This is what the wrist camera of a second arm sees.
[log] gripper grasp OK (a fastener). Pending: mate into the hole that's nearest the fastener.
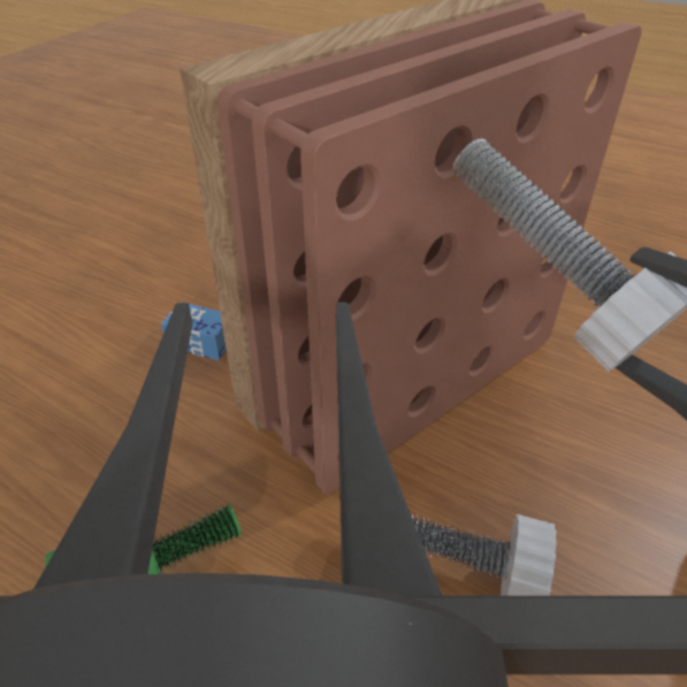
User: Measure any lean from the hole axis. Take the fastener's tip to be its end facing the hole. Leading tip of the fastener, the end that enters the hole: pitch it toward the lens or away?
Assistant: Away
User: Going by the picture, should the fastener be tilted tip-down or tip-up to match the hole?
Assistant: tip-down
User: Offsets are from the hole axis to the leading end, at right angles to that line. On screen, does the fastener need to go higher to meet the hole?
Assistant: No
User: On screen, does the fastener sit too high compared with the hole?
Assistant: Yes
